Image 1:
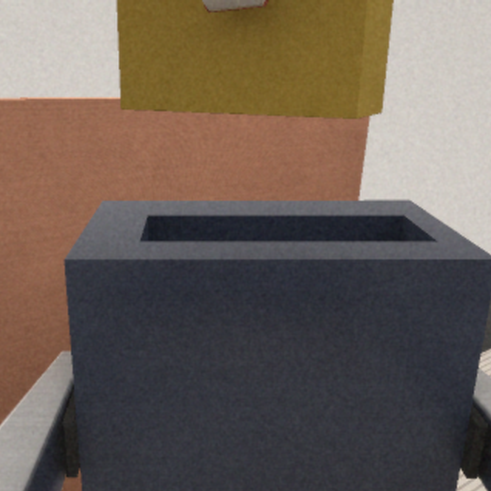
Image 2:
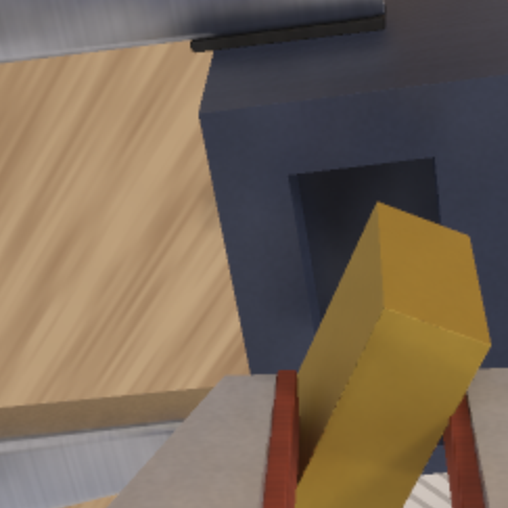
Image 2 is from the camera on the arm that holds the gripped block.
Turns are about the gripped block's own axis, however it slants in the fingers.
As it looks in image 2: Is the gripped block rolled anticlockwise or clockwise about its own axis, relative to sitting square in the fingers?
Clockwise
